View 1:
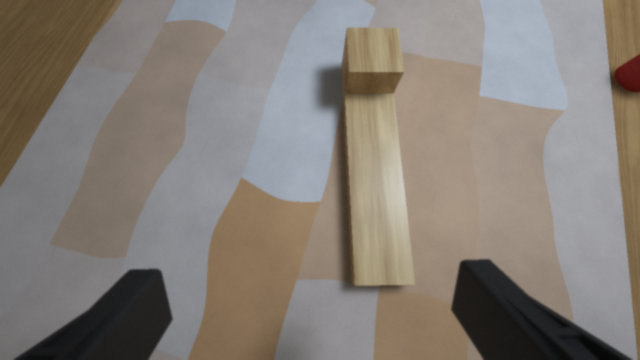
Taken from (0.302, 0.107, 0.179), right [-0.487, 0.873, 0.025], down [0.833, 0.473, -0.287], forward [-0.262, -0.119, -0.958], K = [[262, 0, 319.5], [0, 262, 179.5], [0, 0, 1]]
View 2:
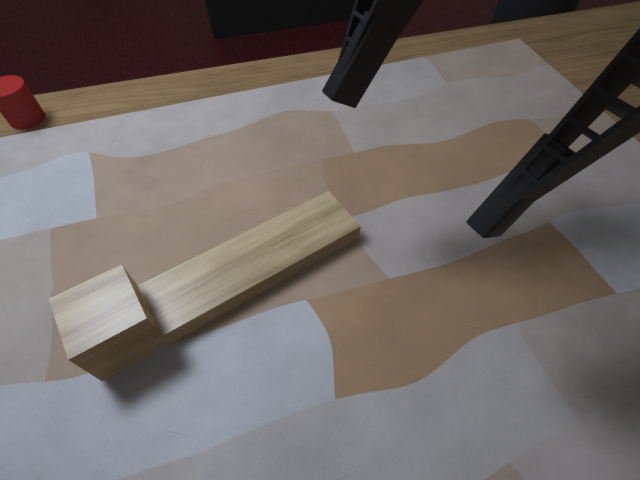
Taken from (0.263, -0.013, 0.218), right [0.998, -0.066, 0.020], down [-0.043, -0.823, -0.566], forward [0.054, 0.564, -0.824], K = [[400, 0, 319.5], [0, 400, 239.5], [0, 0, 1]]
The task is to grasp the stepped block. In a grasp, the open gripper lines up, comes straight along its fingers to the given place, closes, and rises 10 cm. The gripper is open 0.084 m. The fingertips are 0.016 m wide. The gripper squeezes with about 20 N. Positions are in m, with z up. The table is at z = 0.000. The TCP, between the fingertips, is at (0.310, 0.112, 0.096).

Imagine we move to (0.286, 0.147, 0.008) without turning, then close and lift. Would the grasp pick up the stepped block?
Yes

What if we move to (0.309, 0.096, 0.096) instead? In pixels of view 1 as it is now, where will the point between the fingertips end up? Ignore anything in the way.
(269, 260)
